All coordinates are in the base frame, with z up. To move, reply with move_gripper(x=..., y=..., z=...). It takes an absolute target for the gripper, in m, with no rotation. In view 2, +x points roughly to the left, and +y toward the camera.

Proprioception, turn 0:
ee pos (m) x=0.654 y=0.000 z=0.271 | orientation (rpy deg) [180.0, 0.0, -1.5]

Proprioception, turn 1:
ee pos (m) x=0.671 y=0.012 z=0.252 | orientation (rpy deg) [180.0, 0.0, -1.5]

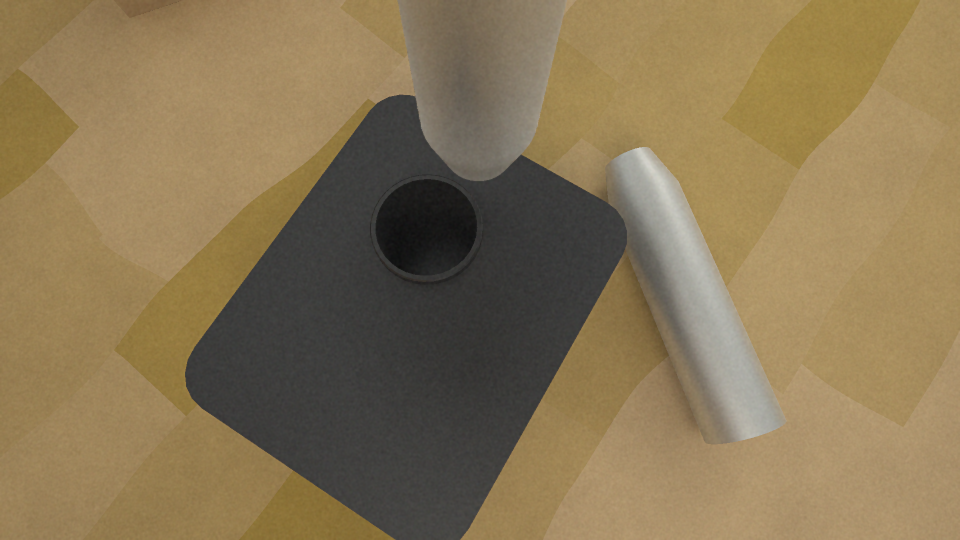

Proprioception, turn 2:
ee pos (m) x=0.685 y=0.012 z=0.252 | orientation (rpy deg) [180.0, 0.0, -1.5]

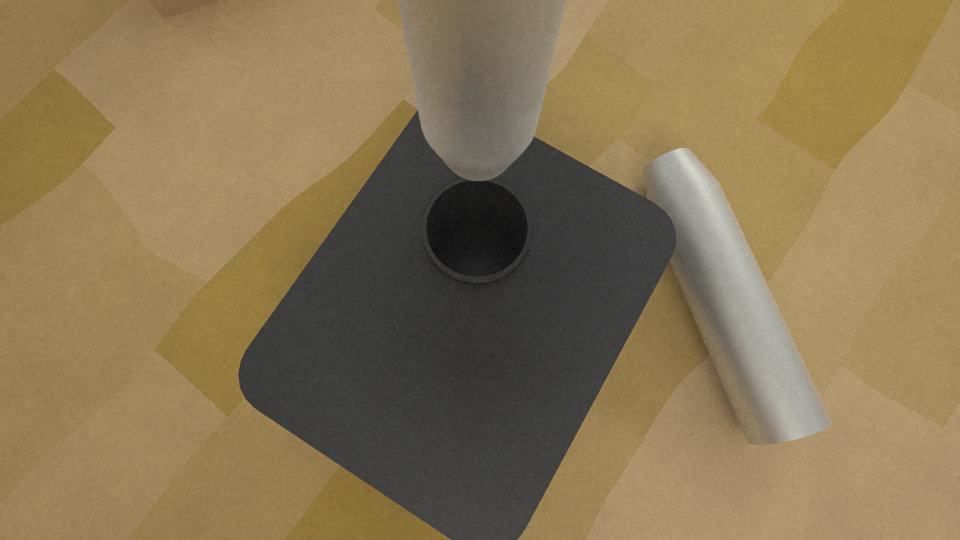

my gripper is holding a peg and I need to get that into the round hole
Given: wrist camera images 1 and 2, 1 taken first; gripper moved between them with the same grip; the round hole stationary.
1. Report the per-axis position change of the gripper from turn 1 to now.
x=0.014 y=0.000 z=0.000

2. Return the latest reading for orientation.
[180.0, 0.0, -1.5]

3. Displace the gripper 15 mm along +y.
move_gripper(x=0.685, y=0.027, z=0.252)

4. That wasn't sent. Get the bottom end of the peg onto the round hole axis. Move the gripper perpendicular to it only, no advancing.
move_gripper(x=0.685, y=0.024, z=0.252)
